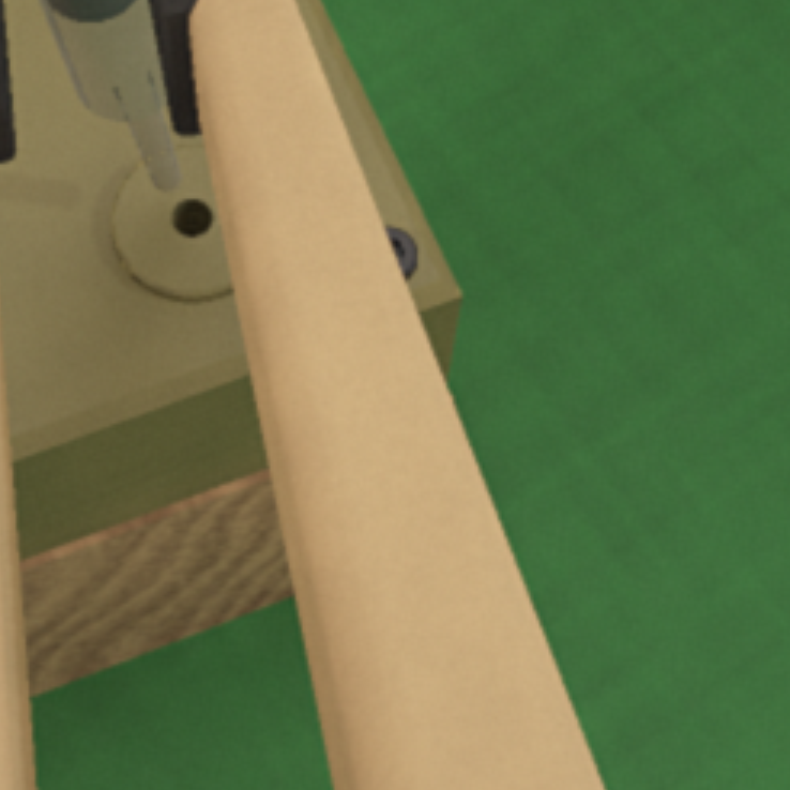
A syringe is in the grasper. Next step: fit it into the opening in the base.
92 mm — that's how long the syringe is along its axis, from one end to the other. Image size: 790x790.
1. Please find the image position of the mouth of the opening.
(192, 217)

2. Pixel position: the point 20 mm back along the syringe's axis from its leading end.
(133, 85)

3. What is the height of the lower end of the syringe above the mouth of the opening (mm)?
5.8

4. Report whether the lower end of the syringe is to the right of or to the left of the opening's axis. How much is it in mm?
2.2 mm left

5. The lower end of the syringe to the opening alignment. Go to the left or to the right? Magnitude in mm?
2.2 mm right

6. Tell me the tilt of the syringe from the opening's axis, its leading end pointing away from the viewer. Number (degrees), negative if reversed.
1

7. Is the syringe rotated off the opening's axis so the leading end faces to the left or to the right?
right

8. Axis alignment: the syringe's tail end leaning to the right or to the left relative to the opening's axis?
left

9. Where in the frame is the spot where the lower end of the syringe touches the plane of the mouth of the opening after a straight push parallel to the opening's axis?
(169, 203)

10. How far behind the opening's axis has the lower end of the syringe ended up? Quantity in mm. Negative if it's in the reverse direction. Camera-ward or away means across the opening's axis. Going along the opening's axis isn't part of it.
1.7

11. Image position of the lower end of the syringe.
(166, 178)
